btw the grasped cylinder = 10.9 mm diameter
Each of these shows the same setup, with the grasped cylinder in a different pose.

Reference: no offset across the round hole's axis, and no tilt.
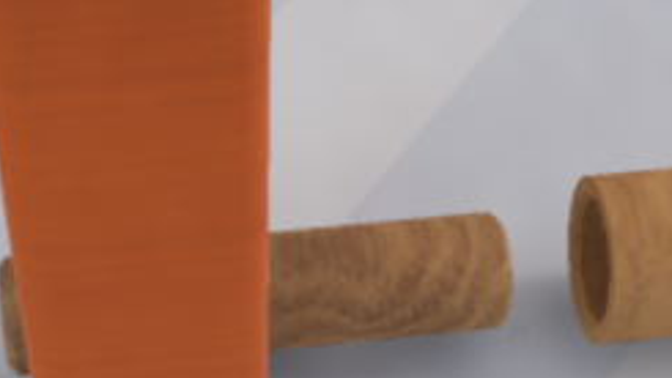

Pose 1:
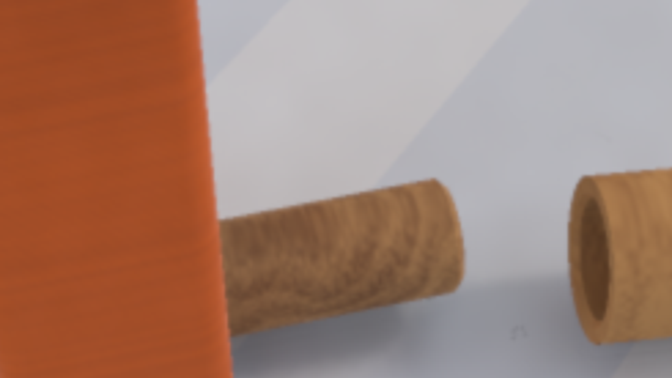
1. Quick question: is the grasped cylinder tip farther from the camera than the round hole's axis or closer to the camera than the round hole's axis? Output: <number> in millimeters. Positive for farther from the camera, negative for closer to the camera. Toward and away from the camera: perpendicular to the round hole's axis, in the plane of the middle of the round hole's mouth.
3.3
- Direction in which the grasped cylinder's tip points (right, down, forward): [0.97, -0.21, 0.09]
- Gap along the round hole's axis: 12.4 mm

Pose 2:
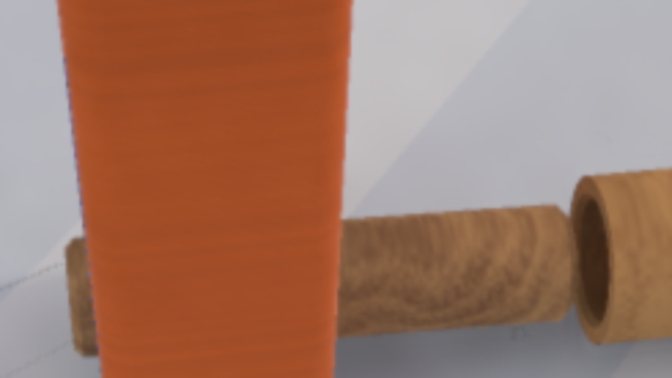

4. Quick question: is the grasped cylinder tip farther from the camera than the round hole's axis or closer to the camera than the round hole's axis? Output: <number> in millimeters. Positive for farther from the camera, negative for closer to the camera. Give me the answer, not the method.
-0.1
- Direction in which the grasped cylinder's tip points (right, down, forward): [0.99, -0.09, 0.10]
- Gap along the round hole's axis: 2.5 mm

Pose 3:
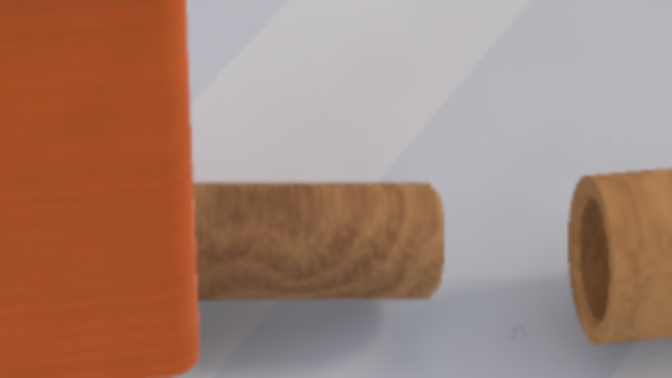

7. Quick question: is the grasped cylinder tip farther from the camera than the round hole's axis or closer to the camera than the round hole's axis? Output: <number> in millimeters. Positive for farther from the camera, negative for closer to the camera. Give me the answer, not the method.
3.1
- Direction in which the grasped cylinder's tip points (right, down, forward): [1.00, -0.02, 0.09]
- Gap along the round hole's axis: 13.9 mm

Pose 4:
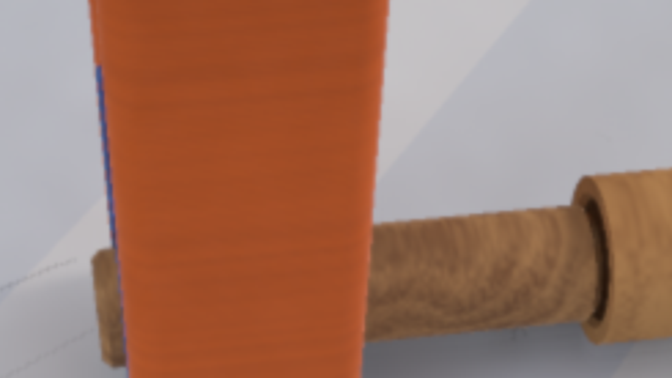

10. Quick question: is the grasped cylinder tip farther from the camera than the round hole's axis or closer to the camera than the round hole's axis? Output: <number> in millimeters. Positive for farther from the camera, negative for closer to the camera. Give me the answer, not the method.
0.2
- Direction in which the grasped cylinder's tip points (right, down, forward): [0.99, -0.11, 0.10]
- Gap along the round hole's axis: 0.2 mm

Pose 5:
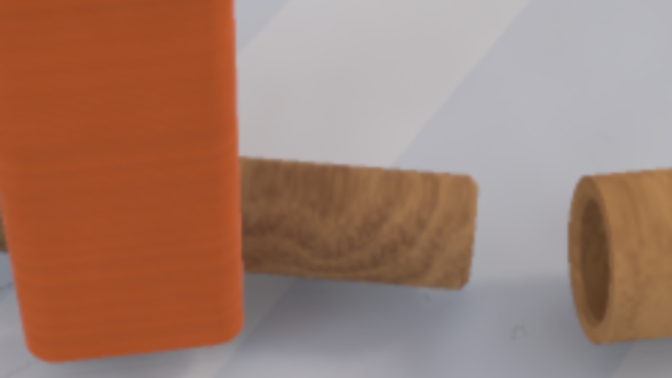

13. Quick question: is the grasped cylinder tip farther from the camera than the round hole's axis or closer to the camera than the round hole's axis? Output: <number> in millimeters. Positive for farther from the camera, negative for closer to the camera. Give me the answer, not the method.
3.6
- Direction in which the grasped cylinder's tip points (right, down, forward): [1.00, 0.09, -0.03]
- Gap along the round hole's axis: 10.2 mm

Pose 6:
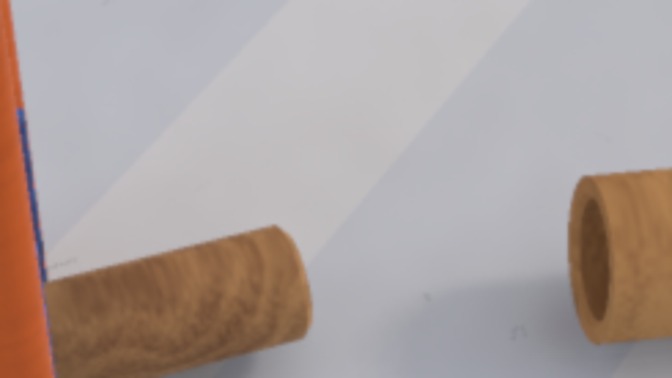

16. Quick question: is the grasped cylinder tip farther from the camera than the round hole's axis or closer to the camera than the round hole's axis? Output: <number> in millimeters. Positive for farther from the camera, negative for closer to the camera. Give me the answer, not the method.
1.4
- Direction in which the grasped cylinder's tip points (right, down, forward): [0.94, -0.28, 0.19]
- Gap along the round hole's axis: 27.8 mm

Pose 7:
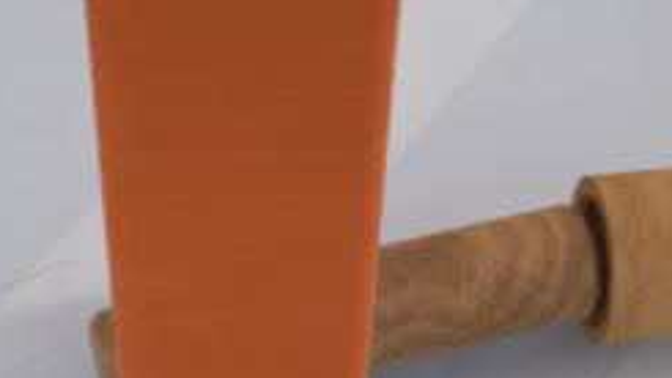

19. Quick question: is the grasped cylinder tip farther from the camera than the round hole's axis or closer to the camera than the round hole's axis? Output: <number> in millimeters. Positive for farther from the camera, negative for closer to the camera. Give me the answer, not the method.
0.2
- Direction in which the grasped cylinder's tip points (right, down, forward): [0.95, -0.25, 0.18]
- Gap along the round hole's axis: 0.9 mm
